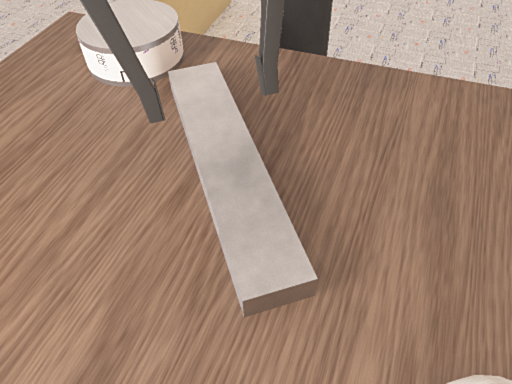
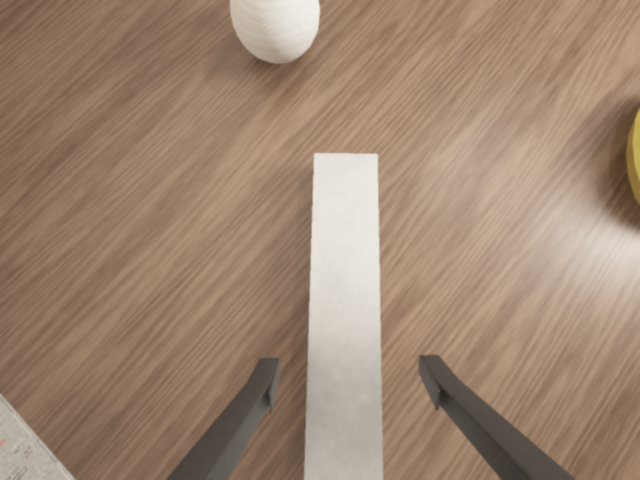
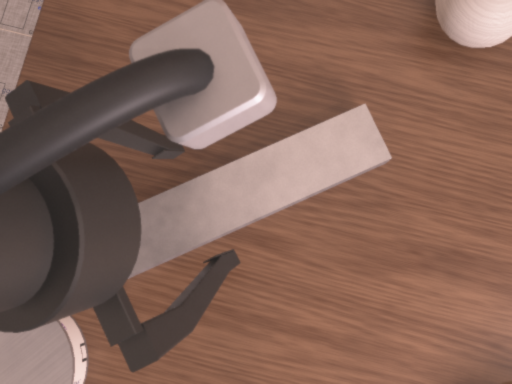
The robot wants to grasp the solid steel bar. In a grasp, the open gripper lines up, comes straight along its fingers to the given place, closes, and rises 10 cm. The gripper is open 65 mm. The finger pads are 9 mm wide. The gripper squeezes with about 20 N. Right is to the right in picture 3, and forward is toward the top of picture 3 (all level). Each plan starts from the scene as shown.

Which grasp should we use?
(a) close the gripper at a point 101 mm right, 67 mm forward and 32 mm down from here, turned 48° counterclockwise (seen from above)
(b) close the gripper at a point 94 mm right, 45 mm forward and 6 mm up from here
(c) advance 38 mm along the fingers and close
(c)
